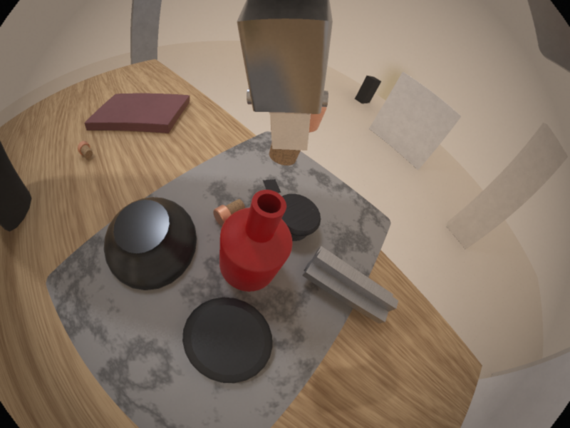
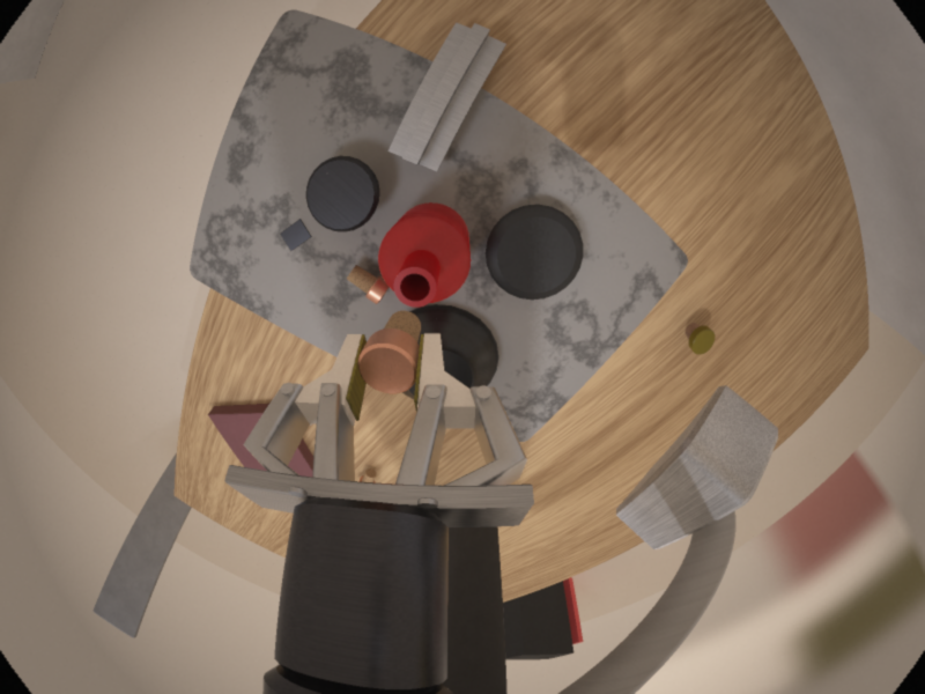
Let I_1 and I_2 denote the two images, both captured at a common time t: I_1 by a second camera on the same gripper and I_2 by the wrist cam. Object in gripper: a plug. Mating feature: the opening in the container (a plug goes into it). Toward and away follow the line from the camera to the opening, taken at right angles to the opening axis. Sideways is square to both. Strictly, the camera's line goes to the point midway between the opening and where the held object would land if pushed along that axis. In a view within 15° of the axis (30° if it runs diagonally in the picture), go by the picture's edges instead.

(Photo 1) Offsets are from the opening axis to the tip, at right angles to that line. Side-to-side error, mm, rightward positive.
-1.8 mm
